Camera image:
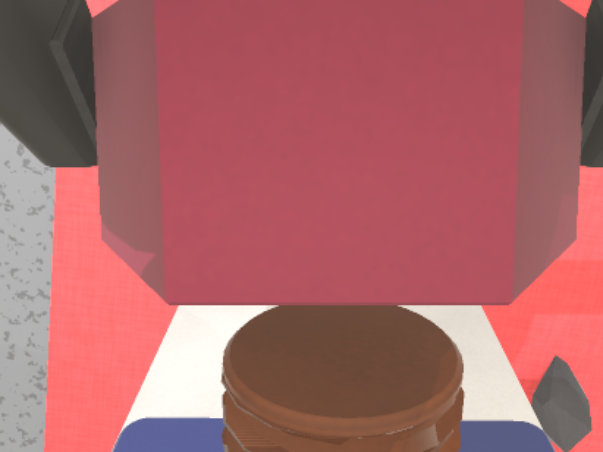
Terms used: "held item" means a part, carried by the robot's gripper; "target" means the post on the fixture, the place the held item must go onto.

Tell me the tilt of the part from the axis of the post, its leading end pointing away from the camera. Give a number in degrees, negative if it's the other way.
-9
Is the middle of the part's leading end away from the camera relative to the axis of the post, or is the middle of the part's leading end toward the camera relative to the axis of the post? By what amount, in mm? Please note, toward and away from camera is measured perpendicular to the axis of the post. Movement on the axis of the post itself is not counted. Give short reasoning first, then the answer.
Leading end at x=338, y=242, post at x=343, y=347
Gap along the axis ≈ 10.4 mm
Pushed straight on, it lands at x=335, y=341
Its miss has a component of 5.8 px away from the camera
Scale that way ≈ 5.34 px/mm
Offset = 5.8 / 5.34 = 1.1 mm
=> Away, 1.1 mm
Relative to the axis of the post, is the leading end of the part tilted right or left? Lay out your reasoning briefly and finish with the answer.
Leading end at x=338, y=242
20 mm back along its center line: x=338, y=23
If it were straight, that would be at x=345, y=22
The difference has a component of 7.0 px left
At about 11.5 px/mm, that's 7.0 / 11.5 = 0.6 mm
Its rear end leans asin(0.6 / 20) = 2° that way, so its leading end points right
=> Right
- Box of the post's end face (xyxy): [229, 296, 457, 417]
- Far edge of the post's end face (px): x=344, y=296
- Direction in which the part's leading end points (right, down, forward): [0.00, 0.99, 0.13]
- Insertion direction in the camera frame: [-0.03, 0.96, 0.29]
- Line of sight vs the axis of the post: 59 degrees
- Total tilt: 10 degrees
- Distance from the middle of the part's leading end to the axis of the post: 1.3 mm
